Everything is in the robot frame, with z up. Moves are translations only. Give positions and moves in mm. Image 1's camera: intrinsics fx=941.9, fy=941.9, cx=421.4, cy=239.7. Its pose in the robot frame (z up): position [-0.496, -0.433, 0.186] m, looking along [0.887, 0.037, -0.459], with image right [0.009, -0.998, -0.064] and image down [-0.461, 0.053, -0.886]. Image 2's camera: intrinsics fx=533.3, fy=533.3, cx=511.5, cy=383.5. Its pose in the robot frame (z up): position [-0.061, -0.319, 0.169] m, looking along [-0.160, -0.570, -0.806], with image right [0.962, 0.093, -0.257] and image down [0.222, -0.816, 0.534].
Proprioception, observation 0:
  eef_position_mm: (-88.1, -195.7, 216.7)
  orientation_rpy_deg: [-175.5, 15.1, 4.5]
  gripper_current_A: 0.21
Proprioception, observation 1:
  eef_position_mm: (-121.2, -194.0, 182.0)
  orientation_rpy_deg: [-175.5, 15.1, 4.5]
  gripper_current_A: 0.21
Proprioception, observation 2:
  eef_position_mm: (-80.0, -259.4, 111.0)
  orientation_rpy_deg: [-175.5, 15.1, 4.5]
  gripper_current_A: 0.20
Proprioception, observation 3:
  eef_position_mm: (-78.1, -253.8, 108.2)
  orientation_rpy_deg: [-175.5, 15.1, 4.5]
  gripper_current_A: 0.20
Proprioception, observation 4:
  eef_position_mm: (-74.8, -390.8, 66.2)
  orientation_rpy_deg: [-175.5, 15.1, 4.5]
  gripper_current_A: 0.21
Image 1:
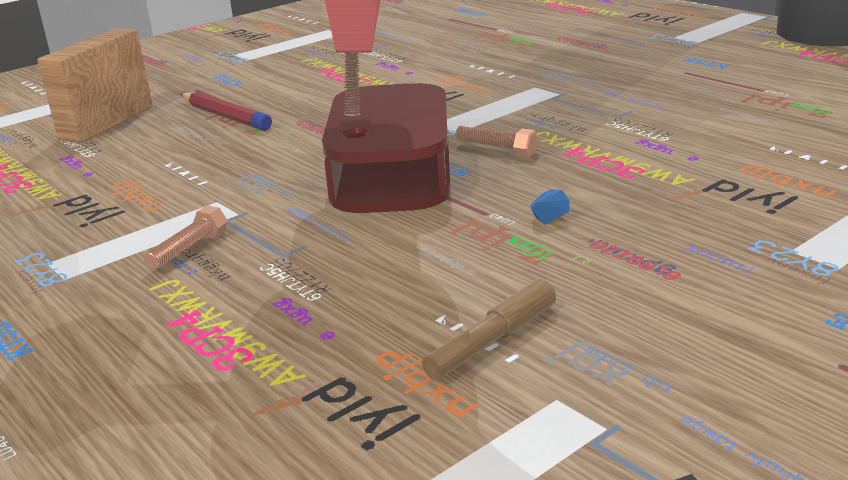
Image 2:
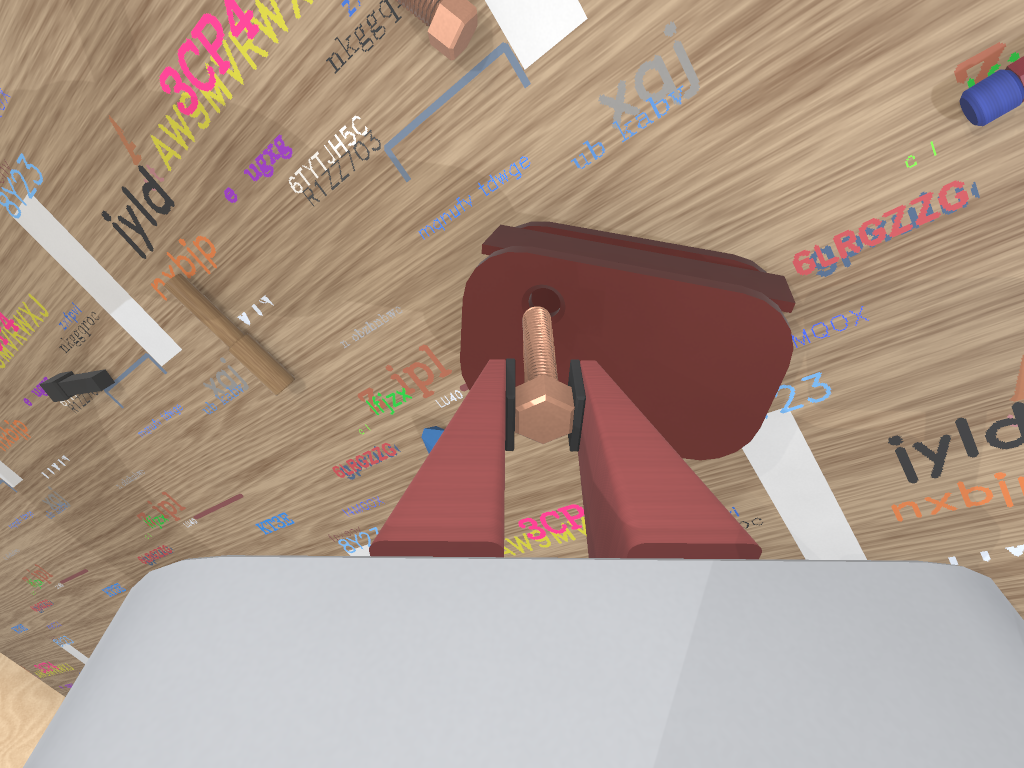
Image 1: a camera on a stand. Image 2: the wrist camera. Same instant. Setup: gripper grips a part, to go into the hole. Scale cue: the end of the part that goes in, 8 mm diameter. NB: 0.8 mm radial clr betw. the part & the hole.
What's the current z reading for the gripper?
66.2
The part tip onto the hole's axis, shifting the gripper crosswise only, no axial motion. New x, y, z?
(-74.8, -391.1, 66.2)
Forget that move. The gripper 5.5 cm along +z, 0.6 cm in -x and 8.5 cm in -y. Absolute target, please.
(-80.8, -475.8, 121.2)
